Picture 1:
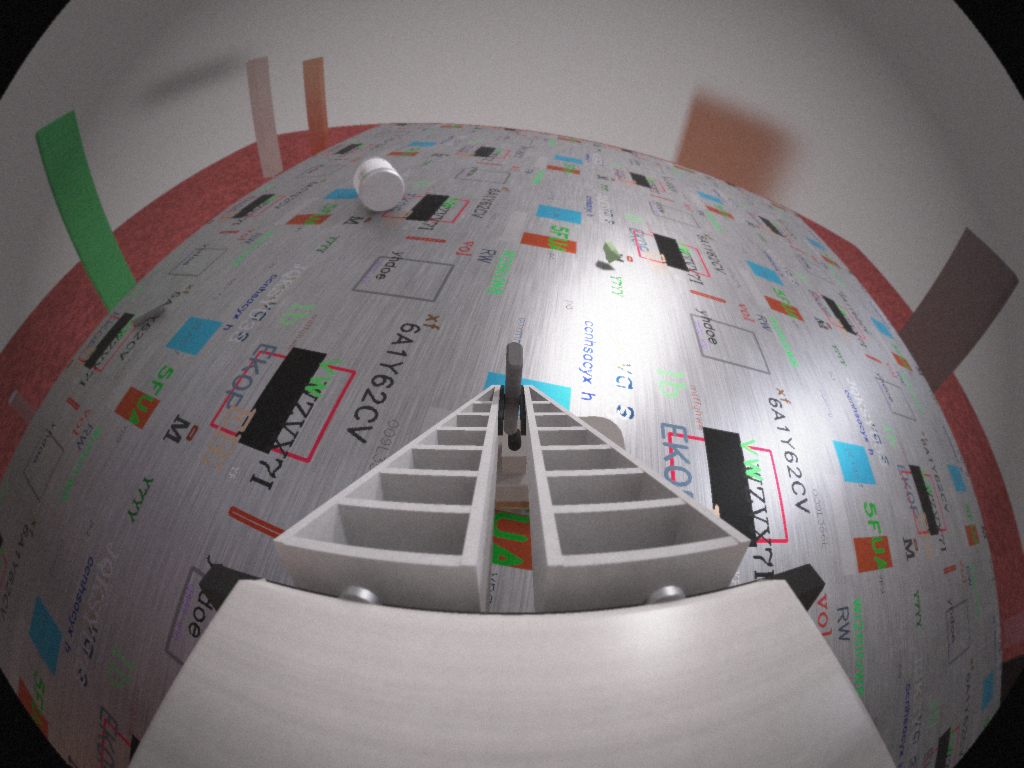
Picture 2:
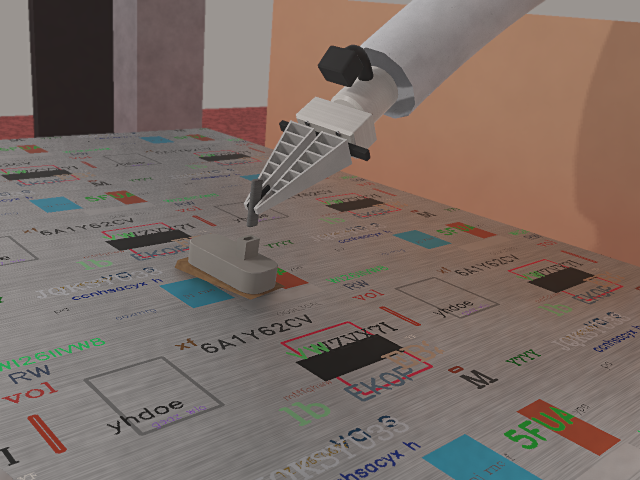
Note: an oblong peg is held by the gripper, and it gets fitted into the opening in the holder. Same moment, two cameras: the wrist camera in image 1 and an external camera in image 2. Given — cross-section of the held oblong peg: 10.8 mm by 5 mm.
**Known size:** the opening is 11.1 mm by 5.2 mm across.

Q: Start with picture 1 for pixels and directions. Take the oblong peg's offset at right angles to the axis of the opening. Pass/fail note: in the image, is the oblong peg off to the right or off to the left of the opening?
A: Off to the left
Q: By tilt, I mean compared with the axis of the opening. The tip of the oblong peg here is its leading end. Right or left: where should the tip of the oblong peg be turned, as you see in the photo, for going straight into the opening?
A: right
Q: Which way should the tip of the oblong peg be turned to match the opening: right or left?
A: Right
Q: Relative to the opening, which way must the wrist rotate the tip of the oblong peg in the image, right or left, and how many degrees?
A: Right, 2 degrees
